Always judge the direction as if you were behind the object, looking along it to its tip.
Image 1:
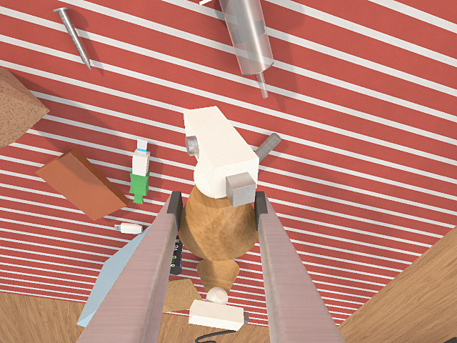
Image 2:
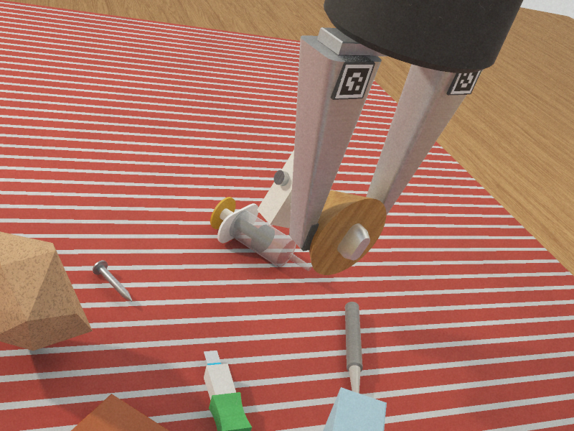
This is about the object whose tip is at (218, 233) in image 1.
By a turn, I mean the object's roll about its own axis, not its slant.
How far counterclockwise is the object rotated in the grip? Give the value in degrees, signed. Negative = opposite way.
+20.0

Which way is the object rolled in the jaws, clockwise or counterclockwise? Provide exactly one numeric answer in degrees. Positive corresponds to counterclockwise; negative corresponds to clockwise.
+20.0
